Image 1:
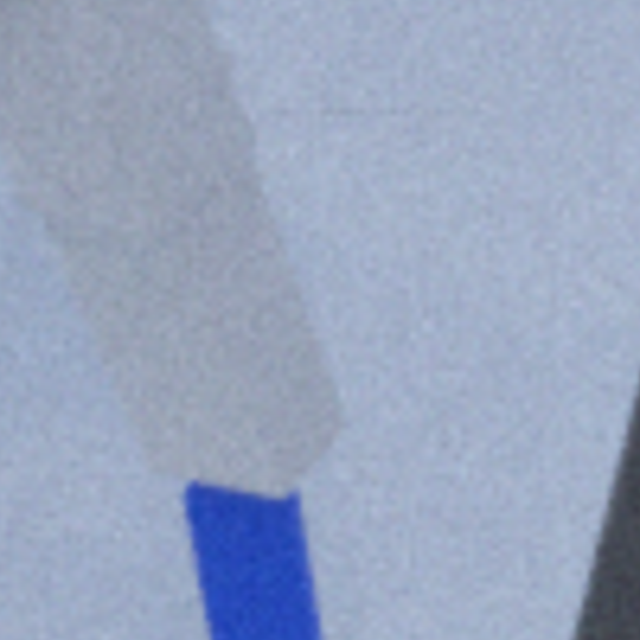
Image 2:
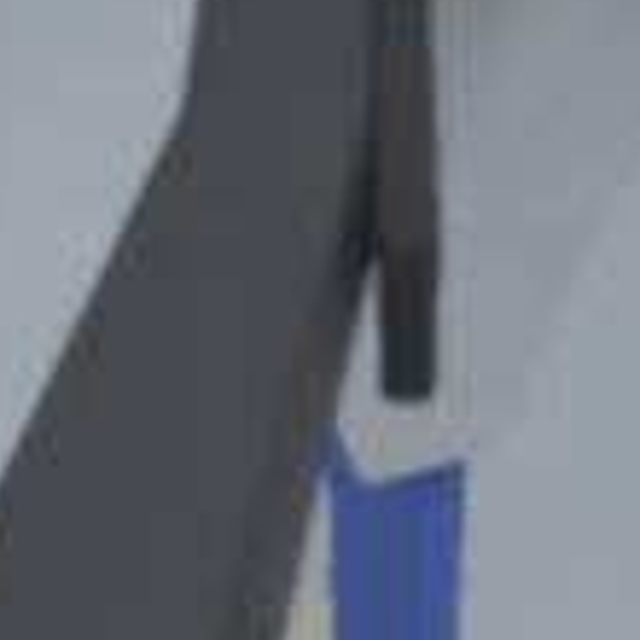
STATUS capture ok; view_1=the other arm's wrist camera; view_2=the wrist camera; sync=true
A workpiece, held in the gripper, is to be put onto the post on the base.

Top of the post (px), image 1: (239, 482)
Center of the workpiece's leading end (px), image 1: (249, 448)
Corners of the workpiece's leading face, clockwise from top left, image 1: (215, 397), (352, 424), (286, 503), (146, 473)
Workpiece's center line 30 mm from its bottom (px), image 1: (104, 82)
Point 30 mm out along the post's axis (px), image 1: (168, 83)
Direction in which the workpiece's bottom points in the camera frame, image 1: [0.11, 0.75, 0.65]
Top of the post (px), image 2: (396, 439)
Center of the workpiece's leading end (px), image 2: (392, 374)
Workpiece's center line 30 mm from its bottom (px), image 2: (526, 18)
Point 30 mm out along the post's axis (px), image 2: (400, 113)
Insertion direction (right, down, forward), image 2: [0.02, 0.68, 0.74]
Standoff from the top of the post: 3 mm
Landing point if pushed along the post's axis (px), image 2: (391, 407)
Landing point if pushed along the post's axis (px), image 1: (257, 491)

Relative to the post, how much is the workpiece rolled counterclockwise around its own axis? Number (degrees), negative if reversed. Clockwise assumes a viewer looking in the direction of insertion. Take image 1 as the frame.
-26

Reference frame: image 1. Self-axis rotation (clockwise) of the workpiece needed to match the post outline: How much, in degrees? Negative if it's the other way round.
-26

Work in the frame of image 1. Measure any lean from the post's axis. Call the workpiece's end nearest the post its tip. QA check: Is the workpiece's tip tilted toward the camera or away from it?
The tip is tilted 7° away from the camera.

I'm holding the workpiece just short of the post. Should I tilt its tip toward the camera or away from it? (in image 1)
Toward the camera.

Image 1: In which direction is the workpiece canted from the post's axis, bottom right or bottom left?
Right

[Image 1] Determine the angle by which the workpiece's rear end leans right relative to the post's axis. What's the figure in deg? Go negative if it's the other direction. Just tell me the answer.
-9

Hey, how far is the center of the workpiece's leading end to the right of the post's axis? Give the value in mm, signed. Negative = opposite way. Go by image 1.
1

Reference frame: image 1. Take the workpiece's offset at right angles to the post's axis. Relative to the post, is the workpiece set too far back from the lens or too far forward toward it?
Too far forward toward the lens, 2 mm.

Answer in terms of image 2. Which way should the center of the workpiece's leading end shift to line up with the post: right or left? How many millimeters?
0 mm

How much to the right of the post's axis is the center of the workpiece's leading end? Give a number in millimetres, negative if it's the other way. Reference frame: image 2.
0
